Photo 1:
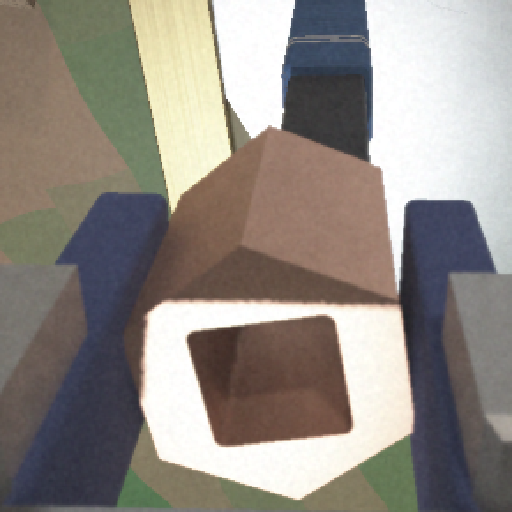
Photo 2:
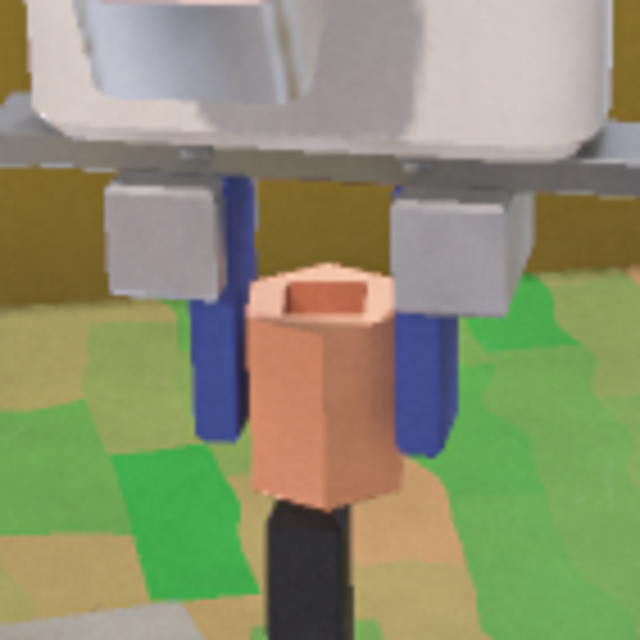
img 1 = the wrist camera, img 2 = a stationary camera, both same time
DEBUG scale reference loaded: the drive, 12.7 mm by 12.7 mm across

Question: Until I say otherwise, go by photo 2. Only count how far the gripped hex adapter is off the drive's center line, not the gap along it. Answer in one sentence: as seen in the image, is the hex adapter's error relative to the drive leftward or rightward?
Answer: Its error is rightward.
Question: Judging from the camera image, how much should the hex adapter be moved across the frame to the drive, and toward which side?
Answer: 3 mm toward the left
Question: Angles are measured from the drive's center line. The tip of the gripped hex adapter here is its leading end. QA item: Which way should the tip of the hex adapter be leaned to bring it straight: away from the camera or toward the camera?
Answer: The tip should be leaned 4° toward the camera.
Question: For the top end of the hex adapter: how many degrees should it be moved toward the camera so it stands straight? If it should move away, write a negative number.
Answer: -4°
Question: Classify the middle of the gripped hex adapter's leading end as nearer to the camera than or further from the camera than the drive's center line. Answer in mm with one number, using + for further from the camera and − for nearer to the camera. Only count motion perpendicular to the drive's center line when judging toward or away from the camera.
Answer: -3
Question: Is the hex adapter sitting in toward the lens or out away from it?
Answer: in
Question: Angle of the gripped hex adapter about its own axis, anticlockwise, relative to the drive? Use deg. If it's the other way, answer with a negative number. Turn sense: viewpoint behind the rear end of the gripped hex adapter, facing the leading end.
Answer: +7
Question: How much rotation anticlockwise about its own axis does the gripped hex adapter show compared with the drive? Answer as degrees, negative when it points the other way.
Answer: +7
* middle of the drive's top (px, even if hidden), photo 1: (322,221)
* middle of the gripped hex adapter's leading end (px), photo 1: (290,233)
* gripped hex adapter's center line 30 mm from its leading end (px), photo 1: (272,379)
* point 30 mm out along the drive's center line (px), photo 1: (316,369)
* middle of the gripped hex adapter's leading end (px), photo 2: (328,472)
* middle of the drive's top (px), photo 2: (308,502)
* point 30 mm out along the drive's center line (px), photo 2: (307,330)
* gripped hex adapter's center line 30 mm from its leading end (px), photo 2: (324,302)
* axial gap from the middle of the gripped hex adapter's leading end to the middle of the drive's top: 6 mm
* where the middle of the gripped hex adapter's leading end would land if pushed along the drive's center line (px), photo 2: (329,508)
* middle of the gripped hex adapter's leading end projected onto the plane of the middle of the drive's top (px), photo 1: (293,208)
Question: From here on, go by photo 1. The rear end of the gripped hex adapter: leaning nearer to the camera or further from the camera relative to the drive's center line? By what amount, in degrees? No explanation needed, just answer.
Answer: nearer, 4 degrees
